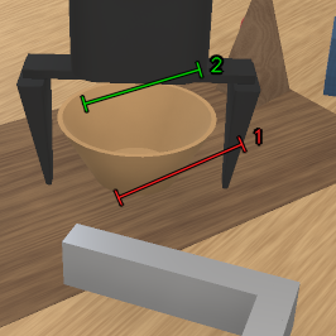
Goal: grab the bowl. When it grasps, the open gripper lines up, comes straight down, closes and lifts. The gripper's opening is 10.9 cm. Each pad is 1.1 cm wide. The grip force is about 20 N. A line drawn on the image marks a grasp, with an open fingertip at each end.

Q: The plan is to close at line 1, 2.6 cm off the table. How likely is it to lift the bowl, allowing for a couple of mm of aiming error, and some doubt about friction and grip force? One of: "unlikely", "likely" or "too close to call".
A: unlikely
